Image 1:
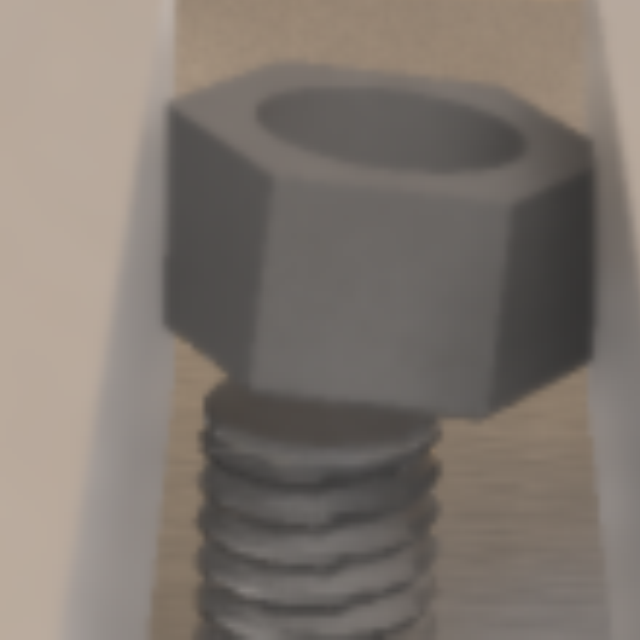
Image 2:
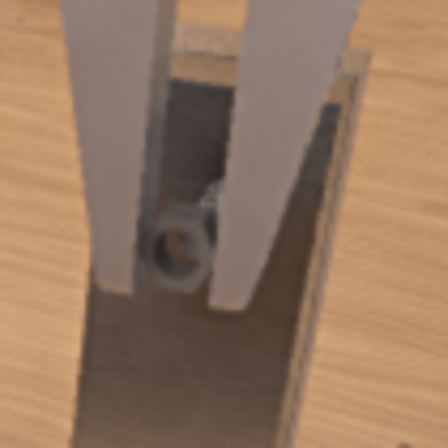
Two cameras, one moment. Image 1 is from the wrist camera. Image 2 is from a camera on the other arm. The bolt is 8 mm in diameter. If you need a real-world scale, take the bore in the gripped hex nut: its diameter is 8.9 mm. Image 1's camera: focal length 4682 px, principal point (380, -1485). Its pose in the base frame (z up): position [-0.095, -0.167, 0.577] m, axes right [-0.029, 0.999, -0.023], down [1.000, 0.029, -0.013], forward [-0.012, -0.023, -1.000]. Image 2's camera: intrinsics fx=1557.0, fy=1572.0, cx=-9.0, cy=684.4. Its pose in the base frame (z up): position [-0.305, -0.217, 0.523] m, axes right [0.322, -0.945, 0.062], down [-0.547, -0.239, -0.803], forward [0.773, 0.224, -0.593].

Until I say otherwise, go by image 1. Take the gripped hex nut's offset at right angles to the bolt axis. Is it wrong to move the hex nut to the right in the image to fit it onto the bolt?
Yes

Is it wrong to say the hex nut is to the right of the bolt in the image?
No

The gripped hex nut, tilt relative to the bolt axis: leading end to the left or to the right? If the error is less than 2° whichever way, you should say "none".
Left

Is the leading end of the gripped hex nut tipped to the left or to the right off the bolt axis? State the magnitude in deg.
Left, 5°

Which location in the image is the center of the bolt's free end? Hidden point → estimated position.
(321, 402)

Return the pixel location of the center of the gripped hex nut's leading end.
(367, 341)

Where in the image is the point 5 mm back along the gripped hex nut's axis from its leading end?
(385, 184)

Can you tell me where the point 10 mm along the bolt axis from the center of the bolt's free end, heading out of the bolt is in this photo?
(330, 90)

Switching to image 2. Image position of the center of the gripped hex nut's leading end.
(189, 240)

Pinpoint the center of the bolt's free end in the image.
(199, 238)

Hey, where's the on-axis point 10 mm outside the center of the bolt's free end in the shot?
(186, 257)

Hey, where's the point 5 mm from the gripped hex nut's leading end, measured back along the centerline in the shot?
(180, 250)

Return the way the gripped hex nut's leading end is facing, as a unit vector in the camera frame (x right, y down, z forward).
[0.40, -0.55, 0.73]

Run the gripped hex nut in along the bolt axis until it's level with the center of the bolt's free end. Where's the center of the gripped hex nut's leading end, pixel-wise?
(191, 236)

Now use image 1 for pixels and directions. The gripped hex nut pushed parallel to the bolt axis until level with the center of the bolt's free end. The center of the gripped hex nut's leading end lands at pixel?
(365, 404)
